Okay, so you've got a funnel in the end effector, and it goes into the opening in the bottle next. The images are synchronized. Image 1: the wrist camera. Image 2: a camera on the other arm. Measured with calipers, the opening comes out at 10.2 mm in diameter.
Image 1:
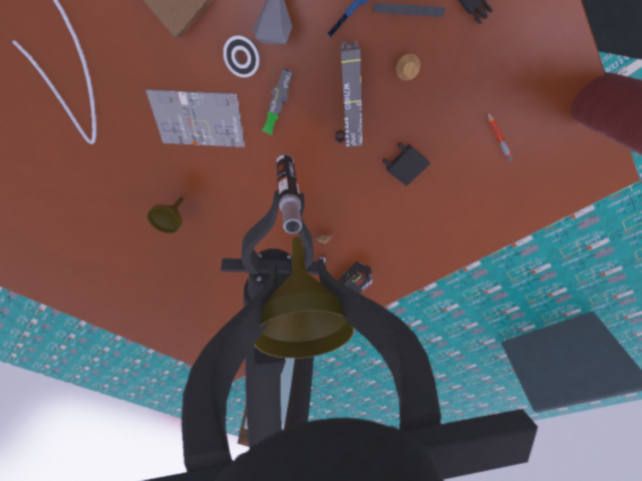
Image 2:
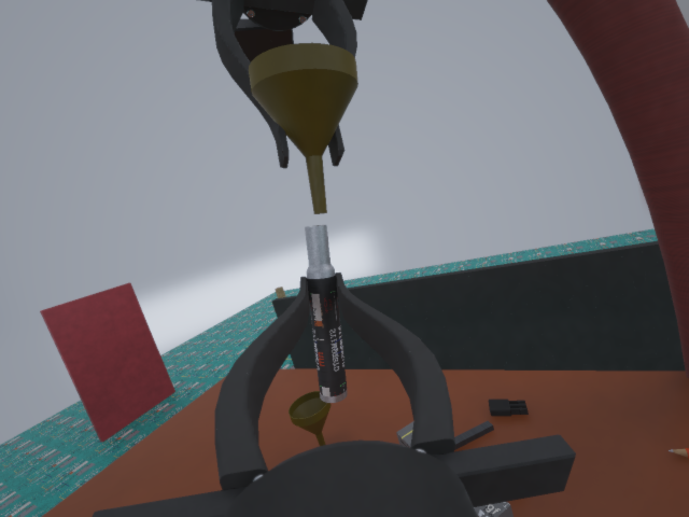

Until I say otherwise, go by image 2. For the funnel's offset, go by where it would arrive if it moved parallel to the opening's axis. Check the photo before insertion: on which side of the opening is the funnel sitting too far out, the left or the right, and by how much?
The right, 3.5 mm
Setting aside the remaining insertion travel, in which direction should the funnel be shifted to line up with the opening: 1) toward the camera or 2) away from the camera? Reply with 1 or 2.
2
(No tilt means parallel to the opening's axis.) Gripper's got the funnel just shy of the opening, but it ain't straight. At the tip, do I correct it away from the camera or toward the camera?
Toward
